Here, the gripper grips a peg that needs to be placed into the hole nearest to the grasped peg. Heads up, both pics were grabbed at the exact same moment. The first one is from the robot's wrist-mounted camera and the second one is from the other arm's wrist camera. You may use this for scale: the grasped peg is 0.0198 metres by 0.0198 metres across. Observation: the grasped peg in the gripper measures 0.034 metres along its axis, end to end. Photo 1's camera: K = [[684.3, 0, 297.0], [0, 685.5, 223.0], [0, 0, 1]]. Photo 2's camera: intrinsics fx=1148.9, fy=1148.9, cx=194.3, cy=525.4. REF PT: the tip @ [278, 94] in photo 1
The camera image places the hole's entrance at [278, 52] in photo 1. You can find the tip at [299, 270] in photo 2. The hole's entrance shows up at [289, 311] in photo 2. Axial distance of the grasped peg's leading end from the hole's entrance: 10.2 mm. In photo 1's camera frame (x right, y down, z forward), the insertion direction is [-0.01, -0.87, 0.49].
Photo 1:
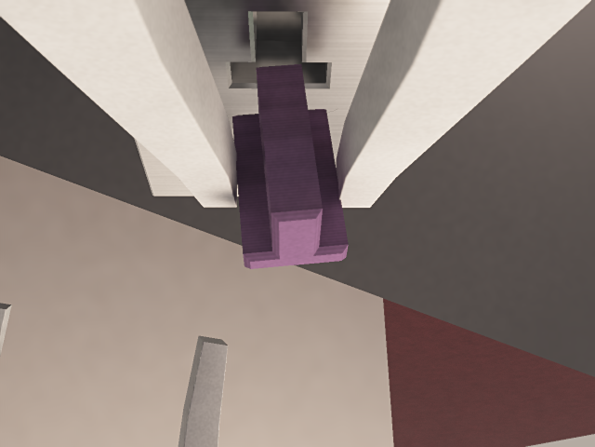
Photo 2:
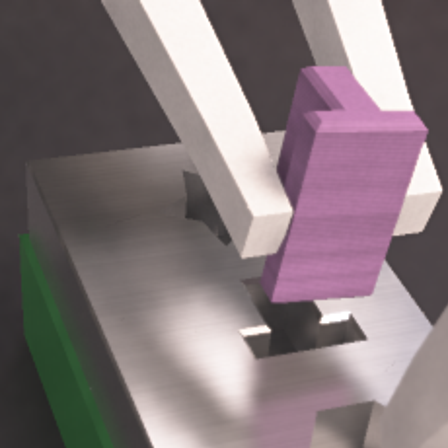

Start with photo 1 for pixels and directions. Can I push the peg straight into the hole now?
No. Tilt the peg's back end 5.8° left, pivoting on its tip. Move the peg 1 mm toward the camera. Then slide it straight in.
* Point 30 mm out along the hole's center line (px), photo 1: [277, 172]
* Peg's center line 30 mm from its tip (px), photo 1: [294, 222]
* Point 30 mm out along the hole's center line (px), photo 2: [312, 170]
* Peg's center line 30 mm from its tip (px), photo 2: [342, 118]
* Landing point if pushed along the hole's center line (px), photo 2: [292, 315]
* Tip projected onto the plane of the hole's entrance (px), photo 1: [279, 57]
